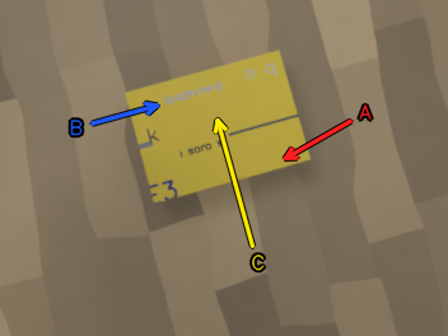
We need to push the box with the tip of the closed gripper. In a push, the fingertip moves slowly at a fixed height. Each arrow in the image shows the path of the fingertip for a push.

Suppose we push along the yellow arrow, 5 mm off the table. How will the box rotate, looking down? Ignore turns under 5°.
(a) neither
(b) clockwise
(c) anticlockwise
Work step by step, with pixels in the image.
The push goes from (252, 246) to (217, 120).
In the image, it goes mostly up.
The center of mass is at (219, 128).
The push's line passes through the center of mass.
Pushing up, through the center of mass, slides it with almost no turn.
Answer: a
